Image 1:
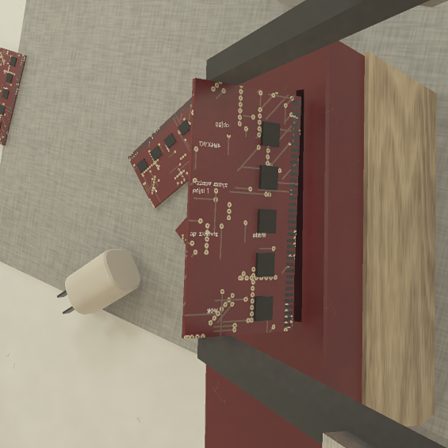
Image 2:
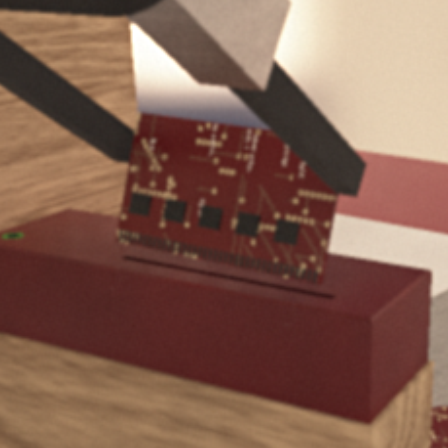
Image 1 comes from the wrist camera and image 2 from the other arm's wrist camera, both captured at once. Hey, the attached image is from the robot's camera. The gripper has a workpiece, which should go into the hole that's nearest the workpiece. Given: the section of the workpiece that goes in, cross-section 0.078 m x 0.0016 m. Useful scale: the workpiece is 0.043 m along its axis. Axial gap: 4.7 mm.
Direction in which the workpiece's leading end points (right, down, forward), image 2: [-0.19, 0.98, 0.02]
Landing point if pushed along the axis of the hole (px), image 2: (213, 275)
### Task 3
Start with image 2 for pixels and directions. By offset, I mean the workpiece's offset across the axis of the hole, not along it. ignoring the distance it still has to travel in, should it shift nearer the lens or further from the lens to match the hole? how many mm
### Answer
nearer the lens, 0.8 mm
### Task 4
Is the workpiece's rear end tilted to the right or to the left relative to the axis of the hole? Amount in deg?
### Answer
12.6° right
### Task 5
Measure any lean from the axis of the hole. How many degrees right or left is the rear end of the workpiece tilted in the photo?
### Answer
12.6° right.
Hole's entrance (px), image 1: (298, 205)
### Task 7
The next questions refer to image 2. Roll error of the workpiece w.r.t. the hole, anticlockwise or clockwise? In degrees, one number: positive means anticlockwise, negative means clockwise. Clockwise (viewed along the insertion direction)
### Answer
-1.2
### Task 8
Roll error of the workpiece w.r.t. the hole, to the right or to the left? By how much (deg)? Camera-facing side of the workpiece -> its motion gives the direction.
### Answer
1.2° left
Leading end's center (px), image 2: (212, 261)
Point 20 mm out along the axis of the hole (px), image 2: (220, 215)
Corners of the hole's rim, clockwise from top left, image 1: (296, 91), (304, 90), (301, 320), (293, 319)
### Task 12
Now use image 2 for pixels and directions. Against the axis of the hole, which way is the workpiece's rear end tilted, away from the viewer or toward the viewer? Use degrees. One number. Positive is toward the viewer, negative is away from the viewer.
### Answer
-16.2
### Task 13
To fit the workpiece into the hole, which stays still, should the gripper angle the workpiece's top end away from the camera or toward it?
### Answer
Angle the top end 16.2 degrees toward the camera.
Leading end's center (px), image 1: (295, 213)
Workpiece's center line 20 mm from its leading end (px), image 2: (224, 199)
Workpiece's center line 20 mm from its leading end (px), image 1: (249, 211)
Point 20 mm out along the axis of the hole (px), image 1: (271, 204)
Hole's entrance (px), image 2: (222, 276)
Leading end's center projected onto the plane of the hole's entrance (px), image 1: (301, 213)
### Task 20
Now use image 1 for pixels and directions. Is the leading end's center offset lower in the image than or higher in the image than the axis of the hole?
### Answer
Lower
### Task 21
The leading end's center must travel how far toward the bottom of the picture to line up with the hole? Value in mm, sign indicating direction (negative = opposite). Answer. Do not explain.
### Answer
-2.8
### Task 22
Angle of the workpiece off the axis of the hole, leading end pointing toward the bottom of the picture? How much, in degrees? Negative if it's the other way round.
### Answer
0.7
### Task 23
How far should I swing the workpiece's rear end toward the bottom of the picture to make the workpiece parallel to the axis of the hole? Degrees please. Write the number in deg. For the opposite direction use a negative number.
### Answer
0.7
